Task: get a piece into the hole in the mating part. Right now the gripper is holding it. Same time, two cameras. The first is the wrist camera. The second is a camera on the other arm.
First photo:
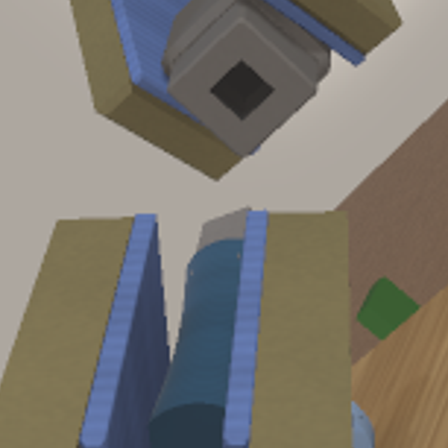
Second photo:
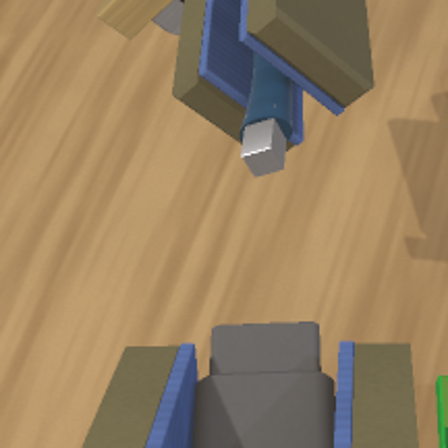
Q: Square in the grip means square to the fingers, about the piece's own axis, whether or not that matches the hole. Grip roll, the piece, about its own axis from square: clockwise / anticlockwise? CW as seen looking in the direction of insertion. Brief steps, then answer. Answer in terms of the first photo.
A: Across its tip, its midline runs from (214, 242) to (261, 225)
Square in the fingers, that would run from (212, 233) to (263, 233)
So it's rolled about 22° anticlockwise
Answer: anticlockwise
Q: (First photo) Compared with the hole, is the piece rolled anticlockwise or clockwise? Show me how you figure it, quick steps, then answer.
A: Across its tip, its midline runs from (214, 242) to (261, 225)
Matched to the hole, that would run from (220, 249) to (255, 218)
So it's rolled about 21° clockwise
Answer: clockwise
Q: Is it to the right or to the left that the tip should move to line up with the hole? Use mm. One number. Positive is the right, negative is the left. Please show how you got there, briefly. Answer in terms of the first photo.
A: Tip at (237, 233), hole at (242, 90)
Gap along the axis ≈ 35.9 mm
Pushed straight in, it lands at (255, 89)
Its miss has a component of 13.4 px to the right
Scale that way ≈ 8.8 px/mm
Offset = 13.4 / 8.8 = 1.5 mm
Answer: -1.5
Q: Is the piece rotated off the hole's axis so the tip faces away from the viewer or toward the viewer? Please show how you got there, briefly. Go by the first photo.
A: If it were straight, the piece would be seen about 27° from end-on
It's seen about 30° from end-on
Its rear end leans 30 - 27 = 3° away from the viewer, so its tip points toward the viewer
Answer: toward
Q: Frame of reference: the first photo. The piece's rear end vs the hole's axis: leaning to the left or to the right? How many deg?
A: 3° left
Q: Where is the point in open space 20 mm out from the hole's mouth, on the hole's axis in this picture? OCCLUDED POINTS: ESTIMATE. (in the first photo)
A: (231, 162)
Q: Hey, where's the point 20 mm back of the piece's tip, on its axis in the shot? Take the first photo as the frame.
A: (211, 355)
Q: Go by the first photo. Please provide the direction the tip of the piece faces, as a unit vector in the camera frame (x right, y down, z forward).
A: [0.06, -0.57, 0.82]
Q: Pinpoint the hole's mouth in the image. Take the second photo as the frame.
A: (268, 354)
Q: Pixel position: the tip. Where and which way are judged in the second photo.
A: (262, 163)
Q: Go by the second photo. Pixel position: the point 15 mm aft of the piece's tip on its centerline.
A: (270, 98)
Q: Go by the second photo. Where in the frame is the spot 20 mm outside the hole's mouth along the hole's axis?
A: (268, 236)
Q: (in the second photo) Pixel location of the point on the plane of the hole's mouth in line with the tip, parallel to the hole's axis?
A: (259, 359)
